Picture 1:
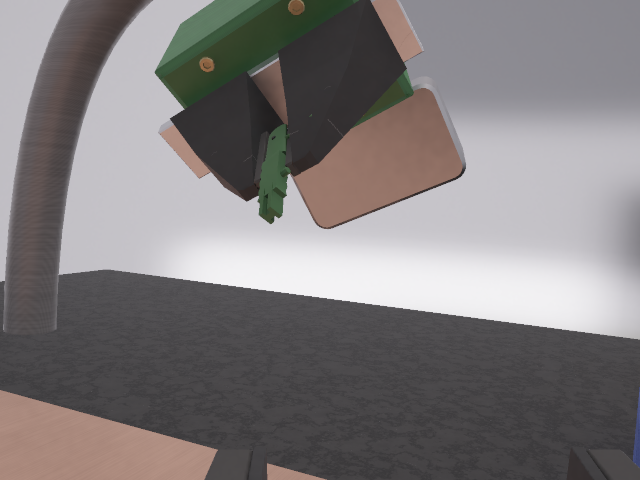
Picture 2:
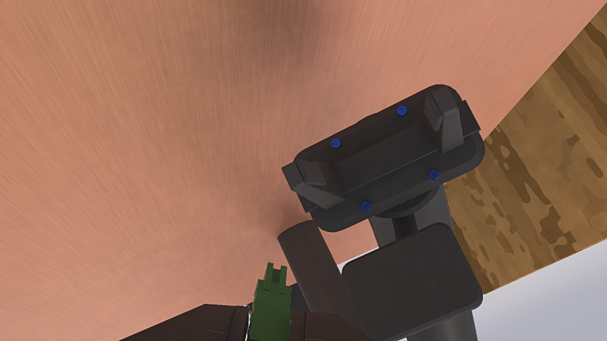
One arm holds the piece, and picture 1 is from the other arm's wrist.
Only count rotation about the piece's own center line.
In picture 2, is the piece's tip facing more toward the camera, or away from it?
away

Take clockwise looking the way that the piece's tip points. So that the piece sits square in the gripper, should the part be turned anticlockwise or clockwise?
anticlockwise

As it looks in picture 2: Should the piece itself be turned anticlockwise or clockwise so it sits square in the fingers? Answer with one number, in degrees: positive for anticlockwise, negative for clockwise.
11
